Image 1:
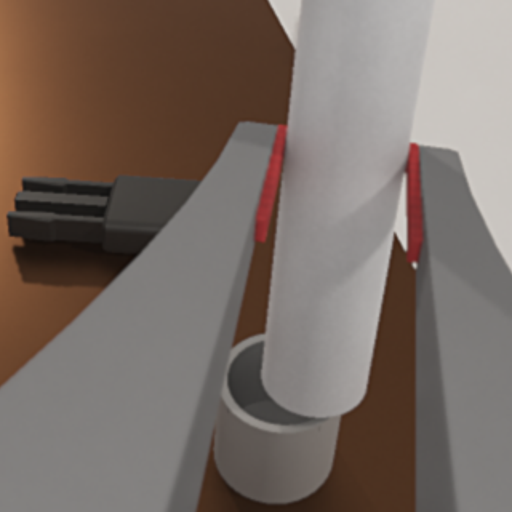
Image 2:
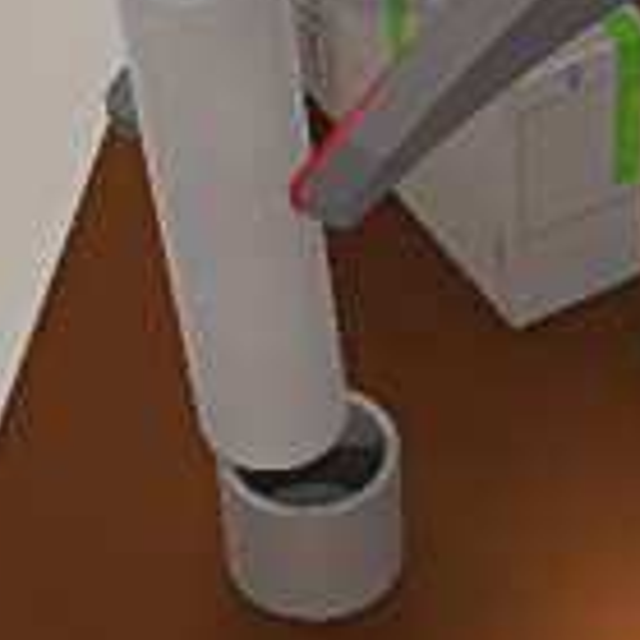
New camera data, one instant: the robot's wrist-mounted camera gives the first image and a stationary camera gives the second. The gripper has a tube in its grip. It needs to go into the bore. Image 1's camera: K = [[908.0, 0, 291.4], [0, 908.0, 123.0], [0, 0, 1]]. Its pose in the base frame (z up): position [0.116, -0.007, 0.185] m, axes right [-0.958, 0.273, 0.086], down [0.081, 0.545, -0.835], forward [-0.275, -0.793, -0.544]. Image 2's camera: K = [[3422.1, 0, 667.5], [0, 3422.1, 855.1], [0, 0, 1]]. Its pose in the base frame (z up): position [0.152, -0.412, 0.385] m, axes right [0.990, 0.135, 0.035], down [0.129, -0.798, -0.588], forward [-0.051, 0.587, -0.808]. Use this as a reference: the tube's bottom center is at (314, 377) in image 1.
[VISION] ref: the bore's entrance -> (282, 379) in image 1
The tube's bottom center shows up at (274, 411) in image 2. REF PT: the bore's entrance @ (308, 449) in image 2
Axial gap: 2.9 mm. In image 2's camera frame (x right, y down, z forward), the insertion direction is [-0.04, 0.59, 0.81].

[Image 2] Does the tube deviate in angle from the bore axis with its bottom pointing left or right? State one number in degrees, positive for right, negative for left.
3
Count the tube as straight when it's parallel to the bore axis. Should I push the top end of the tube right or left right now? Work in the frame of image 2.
Right
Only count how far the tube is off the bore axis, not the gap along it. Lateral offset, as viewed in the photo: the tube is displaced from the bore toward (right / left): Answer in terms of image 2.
Left
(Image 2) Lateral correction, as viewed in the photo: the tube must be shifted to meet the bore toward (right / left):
Right
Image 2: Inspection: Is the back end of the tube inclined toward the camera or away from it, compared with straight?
The back end is inclined 4° toward the camera.
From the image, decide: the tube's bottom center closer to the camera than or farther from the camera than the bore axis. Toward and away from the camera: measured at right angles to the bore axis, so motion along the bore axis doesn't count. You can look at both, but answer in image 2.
farther
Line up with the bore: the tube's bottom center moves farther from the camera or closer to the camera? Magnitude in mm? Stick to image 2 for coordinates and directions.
closer, 4.3 mm
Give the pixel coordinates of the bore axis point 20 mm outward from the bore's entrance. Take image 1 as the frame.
(291, 301)
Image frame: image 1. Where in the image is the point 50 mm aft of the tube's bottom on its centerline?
(348, 137)
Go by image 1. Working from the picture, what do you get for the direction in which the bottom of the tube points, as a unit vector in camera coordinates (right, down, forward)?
[-0.10, 0.88, 0.46]
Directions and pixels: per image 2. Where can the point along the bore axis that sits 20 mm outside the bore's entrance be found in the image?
(300, 340)
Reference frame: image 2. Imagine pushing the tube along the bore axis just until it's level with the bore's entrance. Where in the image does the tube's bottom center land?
(275, 427)
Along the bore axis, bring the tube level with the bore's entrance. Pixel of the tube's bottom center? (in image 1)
(312, 388)
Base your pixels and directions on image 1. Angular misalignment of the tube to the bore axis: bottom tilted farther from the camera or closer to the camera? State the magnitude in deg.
closer, 5°
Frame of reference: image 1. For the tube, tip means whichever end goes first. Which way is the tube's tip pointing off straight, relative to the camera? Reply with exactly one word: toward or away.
toward
